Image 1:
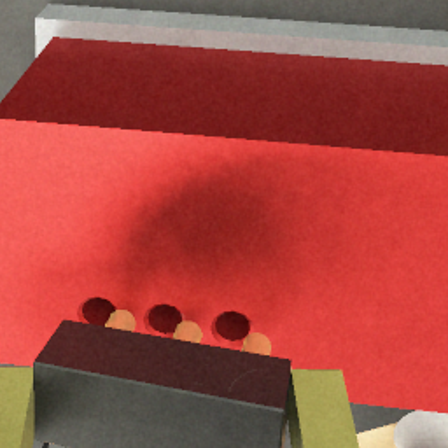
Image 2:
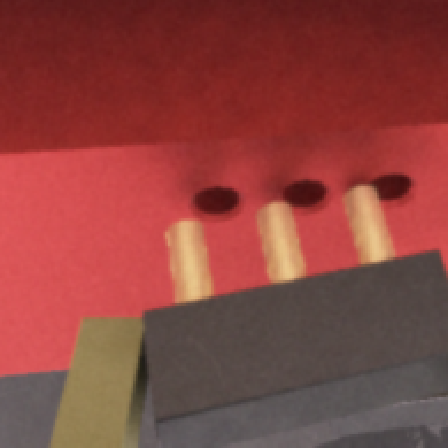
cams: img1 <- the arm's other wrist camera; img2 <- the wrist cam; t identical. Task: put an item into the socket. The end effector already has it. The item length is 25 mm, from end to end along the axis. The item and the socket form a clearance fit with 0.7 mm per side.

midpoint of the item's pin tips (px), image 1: [188, 333]
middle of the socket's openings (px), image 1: [164, 322]
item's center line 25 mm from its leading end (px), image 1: [152, 426]
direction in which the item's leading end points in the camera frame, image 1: [0.23, -0.16, 0.96]
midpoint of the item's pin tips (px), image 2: [273, 212]
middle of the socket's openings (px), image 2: [305, 197]
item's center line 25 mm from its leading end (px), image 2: [316, 404]
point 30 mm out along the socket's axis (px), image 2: [334, 418]
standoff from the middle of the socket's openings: 2.0 mm
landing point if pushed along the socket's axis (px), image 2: [272, 199]
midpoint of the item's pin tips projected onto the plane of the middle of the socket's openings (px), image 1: [190, 325]

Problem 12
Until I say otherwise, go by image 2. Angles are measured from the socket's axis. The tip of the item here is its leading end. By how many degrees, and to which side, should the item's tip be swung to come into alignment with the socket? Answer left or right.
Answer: 6 degrees, right

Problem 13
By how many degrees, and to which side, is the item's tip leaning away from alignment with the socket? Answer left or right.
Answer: 6 degrees, left

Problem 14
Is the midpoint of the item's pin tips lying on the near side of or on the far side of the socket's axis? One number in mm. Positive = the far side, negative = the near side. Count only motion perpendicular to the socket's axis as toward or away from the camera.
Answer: -0.6

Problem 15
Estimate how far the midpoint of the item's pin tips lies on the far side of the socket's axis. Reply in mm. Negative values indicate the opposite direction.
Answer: -0.6

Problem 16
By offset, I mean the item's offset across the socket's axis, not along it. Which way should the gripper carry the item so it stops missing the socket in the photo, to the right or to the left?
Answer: It should carry it to the right.

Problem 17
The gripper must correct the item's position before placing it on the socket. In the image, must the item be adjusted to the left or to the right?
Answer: To the right

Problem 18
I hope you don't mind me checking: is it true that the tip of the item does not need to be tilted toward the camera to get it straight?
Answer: Yes

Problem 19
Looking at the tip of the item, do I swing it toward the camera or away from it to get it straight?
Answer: Away
